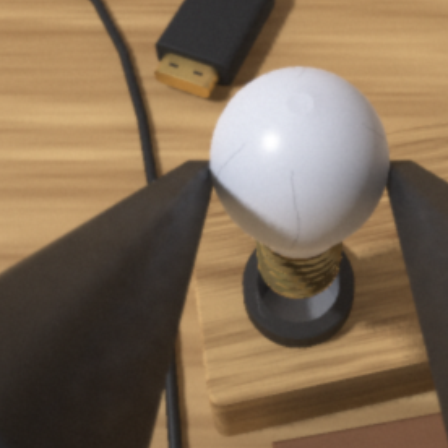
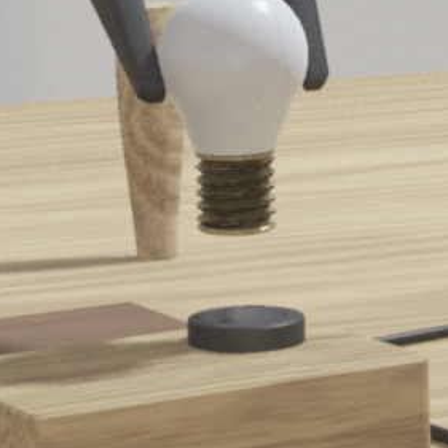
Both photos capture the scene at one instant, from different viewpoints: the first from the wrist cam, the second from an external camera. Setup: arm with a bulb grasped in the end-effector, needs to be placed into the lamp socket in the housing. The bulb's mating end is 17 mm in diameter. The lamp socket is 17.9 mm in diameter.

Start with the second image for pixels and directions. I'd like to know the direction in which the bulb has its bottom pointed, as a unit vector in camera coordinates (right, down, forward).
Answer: [0.05, 0.97, 0.23]

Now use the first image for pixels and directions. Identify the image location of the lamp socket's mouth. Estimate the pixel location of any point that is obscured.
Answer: x=298, y=280

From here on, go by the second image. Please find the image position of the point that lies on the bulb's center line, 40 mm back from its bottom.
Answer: x=232, y=38

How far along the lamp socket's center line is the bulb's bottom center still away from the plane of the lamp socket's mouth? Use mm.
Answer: 18 mm

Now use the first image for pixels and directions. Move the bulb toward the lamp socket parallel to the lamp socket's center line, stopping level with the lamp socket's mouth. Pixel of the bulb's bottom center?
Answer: x=299, y=297

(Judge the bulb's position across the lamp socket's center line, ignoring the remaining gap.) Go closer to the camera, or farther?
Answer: Farther.

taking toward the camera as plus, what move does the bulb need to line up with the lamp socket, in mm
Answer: -4 mm

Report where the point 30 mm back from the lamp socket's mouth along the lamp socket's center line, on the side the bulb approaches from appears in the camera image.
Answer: x=298, y=212

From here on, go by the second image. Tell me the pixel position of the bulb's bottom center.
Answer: x=236, y=228

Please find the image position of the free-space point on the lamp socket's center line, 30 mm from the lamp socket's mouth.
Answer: x=241, y=174

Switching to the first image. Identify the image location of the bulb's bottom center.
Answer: x=299, y=259

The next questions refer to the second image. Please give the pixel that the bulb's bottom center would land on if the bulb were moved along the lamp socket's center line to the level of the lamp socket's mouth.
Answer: x=239, y=313

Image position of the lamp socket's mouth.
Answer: x=245, y=316

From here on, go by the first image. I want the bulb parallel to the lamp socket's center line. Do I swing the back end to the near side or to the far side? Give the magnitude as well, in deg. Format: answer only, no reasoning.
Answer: Near side, 2 degrees

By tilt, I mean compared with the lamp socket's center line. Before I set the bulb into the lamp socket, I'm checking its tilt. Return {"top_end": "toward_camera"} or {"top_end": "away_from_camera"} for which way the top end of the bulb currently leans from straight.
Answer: {"top_end": "away_from_camera"}

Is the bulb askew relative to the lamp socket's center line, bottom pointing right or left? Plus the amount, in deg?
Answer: 0 degrees

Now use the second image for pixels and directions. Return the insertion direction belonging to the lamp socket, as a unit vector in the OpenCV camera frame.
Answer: [0.06, 0.98, 0.19]

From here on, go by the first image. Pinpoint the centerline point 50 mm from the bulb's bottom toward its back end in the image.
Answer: x=300, y=108

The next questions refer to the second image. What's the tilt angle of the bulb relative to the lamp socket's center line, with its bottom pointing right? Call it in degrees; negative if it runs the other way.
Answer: 0
